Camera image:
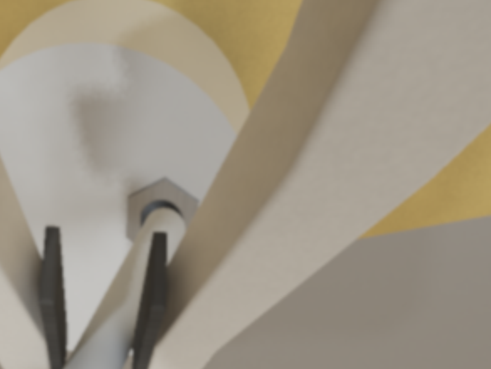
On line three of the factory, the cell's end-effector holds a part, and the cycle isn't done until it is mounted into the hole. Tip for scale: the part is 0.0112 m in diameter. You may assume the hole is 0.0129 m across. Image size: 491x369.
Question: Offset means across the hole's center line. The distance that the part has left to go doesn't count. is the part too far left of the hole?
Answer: no
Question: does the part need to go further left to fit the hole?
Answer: yes
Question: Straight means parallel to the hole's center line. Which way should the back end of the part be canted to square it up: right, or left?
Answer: It should be canted right.
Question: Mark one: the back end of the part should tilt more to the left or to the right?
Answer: right
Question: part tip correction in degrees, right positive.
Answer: -11
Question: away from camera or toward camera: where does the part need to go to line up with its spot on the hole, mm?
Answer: away from camera, 11 mm
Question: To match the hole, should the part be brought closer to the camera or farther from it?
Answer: Farther
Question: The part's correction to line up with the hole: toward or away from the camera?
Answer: Away
